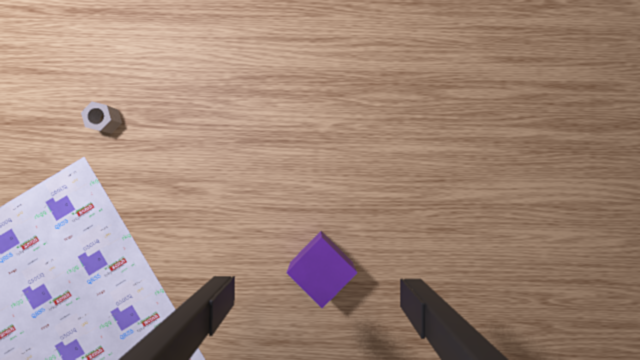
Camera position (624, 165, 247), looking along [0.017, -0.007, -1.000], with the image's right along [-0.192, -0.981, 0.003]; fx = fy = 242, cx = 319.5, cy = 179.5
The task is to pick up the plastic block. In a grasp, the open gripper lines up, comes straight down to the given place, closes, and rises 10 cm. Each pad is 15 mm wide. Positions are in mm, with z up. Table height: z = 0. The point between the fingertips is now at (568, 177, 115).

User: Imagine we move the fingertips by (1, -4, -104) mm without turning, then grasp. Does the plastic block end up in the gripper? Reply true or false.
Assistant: false
